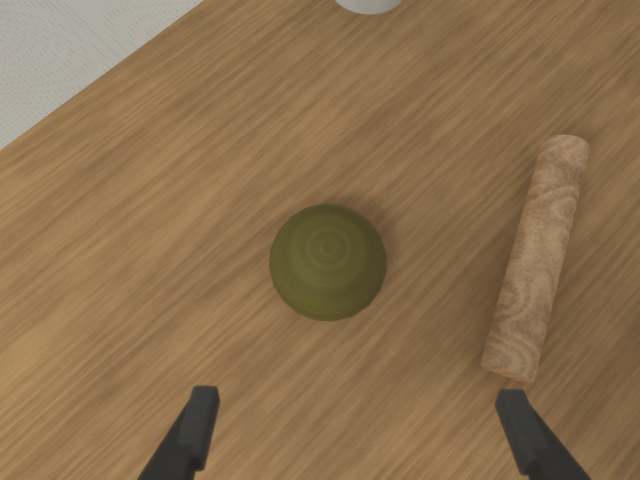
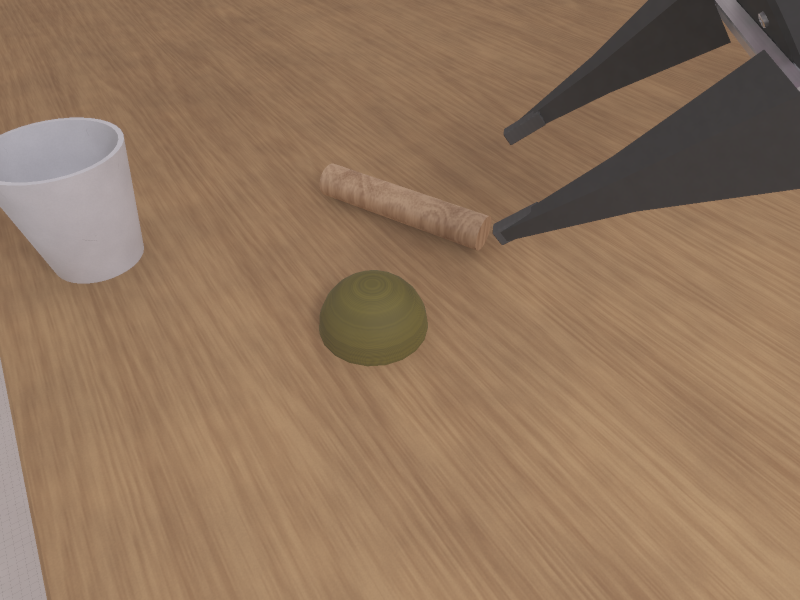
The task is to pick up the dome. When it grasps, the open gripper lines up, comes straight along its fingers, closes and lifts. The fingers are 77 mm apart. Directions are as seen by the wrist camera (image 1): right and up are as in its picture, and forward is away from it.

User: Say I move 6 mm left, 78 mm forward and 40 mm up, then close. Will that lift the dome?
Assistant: No

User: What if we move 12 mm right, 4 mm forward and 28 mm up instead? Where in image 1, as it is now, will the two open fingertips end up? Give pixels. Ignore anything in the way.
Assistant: (265, 291) and (533, 294)

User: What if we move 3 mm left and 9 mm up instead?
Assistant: (209, 362) and (485, 366)

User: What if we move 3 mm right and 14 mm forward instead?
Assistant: (239, 378) and (488, 380)
